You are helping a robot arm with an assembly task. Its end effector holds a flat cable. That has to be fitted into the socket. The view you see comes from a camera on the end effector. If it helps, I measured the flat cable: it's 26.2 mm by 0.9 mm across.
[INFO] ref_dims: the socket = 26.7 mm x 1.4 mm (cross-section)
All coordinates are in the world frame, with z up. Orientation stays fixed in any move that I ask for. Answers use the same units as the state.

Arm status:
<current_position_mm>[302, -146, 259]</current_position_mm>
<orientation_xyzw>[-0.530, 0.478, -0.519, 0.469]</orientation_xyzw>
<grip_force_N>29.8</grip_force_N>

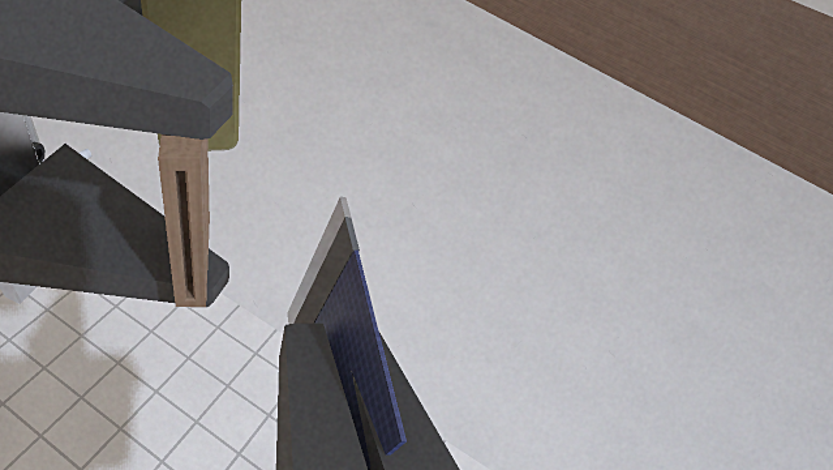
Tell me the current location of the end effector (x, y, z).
[302, -146, 259]
